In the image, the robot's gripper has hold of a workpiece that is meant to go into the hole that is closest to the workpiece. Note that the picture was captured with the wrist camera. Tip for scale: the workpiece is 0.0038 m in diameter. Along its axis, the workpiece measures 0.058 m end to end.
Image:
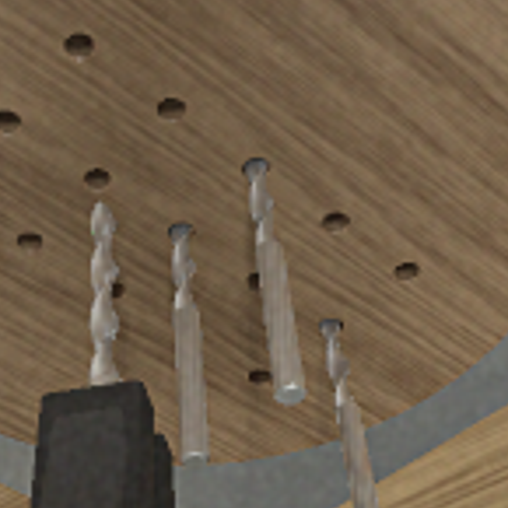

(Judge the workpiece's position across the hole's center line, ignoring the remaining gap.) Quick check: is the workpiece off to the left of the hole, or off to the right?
It's off to the right.
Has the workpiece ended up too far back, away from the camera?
No
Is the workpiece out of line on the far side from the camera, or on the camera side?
On the camera side, 2.9 mm.
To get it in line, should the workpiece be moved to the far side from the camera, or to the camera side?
To the far side from the camera, 2.9 mm.
